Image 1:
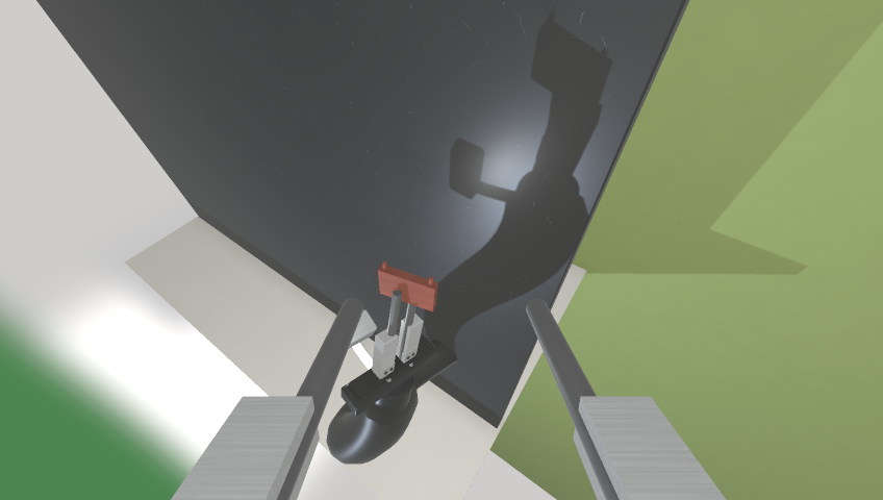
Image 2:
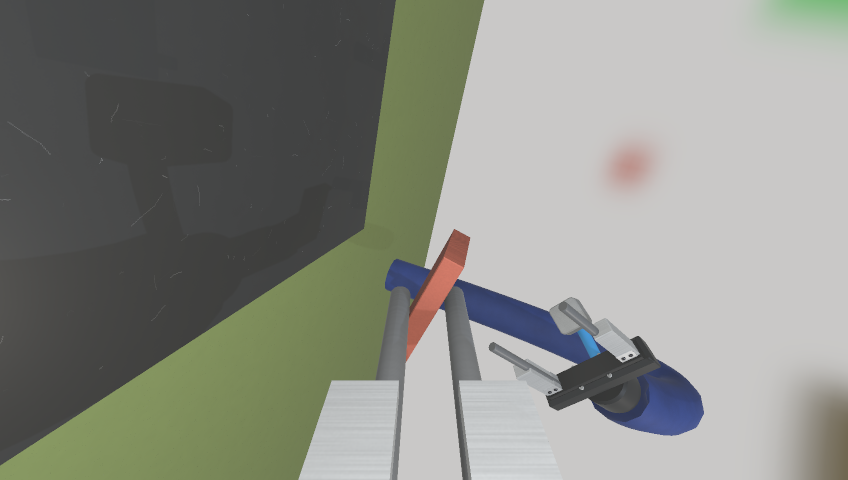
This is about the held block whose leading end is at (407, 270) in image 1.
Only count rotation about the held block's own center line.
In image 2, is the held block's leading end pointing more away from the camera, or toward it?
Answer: away

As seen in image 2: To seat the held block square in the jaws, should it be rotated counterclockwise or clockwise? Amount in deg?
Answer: counterclockwise, 27°
